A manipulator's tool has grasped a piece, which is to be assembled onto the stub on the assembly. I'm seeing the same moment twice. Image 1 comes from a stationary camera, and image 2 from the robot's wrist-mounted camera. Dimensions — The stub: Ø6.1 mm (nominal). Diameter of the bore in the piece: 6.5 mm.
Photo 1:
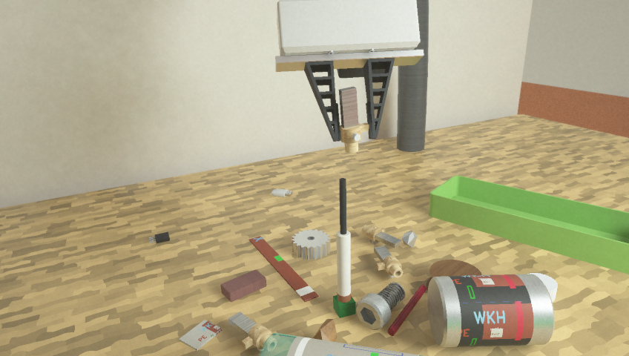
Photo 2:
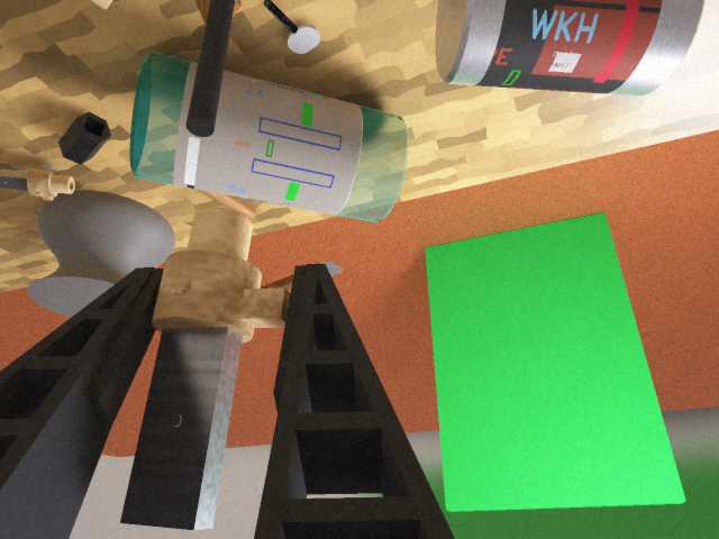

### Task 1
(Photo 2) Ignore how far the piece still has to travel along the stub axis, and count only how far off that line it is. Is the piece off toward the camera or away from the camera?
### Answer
toward the camera

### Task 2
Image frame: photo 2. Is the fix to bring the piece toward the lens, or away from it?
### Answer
Away from the lens, 3.6 mm.

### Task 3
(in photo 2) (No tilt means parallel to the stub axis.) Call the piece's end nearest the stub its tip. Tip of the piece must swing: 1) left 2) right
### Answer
1

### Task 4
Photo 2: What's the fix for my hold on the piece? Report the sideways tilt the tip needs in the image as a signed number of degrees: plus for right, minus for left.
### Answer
-2°

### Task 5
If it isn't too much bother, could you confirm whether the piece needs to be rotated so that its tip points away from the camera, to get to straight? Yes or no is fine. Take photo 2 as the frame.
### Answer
Yes

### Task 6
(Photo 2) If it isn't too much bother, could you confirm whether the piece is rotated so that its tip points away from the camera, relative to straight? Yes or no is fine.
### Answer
No

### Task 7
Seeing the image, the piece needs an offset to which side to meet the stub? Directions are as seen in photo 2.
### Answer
The left

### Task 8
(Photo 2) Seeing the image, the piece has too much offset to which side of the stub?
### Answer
The right

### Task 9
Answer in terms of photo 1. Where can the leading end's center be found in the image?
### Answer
x=351, y=150

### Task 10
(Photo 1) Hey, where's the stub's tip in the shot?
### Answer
x=342, y=179

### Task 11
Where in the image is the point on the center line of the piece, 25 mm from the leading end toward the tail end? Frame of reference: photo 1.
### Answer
x=349, y=123

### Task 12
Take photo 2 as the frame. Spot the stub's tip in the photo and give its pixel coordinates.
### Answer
x=200, y=127

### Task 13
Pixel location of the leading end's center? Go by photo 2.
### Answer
x=223, y=221

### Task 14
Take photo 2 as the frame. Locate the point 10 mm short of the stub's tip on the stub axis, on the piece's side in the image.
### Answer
x=193, y=162

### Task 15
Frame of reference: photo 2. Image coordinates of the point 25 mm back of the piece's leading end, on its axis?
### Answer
x=201, y=343

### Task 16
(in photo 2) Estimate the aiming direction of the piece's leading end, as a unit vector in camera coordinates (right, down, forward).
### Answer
[0.06, -0.92, 0.38]

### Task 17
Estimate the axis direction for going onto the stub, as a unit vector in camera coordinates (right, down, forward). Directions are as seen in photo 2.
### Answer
[-0.01, -0.88, 0.47]

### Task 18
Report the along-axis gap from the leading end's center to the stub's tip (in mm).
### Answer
25.6

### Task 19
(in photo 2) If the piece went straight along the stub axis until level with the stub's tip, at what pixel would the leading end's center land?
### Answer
x=236, y=124

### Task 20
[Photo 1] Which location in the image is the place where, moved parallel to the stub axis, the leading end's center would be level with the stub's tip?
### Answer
x=351, y=178
